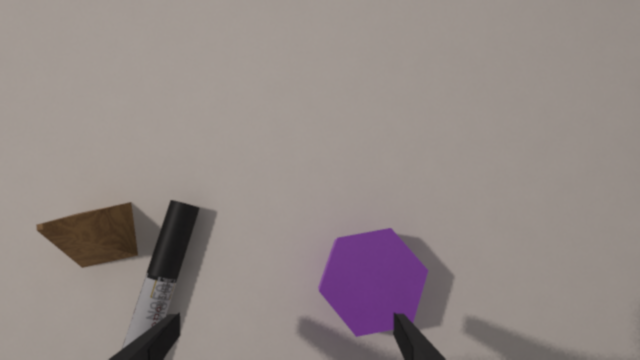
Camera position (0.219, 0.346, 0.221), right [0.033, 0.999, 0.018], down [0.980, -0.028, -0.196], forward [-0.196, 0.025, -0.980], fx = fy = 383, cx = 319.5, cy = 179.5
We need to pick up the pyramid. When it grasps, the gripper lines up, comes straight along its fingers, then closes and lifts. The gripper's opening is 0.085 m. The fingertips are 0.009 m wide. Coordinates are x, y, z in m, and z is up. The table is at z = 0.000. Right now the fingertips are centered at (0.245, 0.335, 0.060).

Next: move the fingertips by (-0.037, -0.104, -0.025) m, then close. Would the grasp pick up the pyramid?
Yes.

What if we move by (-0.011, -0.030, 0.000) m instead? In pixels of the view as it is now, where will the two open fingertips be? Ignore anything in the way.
(105, 297) and (317, 297)

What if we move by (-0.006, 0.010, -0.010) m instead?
(213, 305) and (411, 304)

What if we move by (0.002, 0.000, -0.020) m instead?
(195, 321) and (384, 321)
